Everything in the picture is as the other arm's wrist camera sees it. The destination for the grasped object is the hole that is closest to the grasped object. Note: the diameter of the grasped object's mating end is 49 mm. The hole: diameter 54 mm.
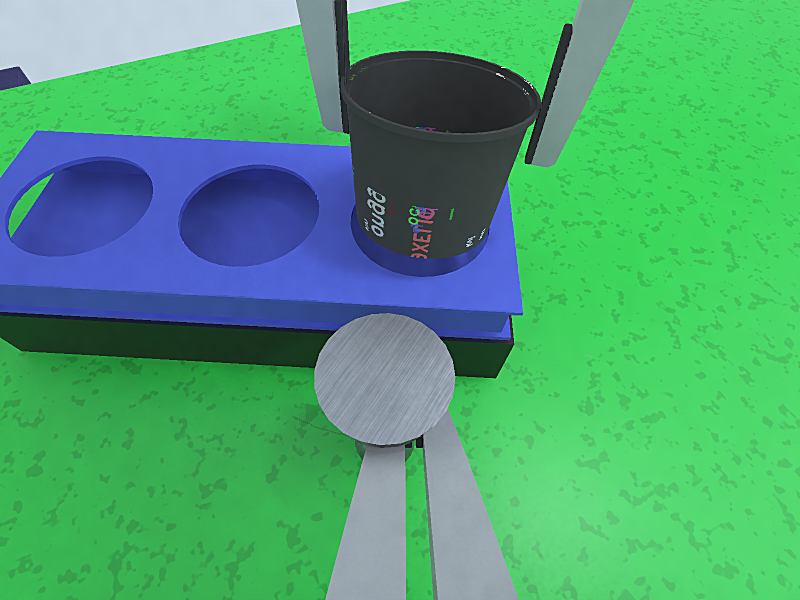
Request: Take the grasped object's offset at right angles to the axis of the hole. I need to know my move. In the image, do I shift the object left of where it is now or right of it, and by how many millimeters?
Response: Left of it, 0.9 mm
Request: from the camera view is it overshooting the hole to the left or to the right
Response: to the right
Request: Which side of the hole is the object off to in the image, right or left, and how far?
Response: Right, 0.9 mm
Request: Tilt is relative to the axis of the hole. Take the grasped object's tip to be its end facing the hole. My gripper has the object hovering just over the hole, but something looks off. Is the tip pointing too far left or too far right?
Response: Too far left.
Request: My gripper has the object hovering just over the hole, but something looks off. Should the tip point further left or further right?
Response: Further right.
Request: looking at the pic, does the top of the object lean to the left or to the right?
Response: right
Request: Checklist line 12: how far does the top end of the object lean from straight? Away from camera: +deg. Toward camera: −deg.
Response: 11°
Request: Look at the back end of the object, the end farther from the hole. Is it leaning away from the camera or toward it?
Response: Away
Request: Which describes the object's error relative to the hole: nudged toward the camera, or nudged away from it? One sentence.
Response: It's nudged toward the camera.
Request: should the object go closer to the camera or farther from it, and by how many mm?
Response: farther from the camera, 3.9 mm
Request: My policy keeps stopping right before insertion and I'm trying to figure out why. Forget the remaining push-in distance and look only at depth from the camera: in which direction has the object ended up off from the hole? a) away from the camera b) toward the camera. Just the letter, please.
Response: b
